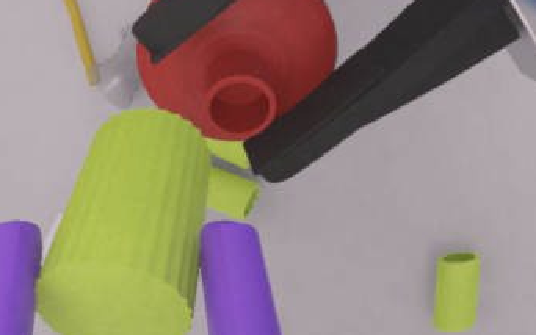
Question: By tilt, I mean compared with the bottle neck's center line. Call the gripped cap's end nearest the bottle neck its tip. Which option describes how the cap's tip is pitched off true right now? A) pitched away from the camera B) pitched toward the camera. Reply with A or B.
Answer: B

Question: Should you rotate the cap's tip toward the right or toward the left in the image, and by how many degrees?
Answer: Toward the left, 2°

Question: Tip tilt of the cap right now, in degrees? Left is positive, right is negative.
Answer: -2°

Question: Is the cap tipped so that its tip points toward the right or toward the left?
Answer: Its tip points toward the right.

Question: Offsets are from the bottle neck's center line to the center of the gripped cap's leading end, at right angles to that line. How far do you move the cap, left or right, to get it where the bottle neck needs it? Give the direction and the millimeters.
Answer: 13 mm right

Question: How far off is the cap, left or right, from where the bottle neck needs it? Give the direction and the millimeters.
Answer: 13 mm left

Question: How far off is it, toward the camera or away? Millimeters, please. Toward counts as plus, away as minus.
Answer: -1 mm

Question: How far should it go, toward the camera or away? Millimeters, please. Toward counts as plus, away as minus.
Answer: +1 mm

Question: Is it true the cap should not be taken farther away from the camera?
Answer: Yes
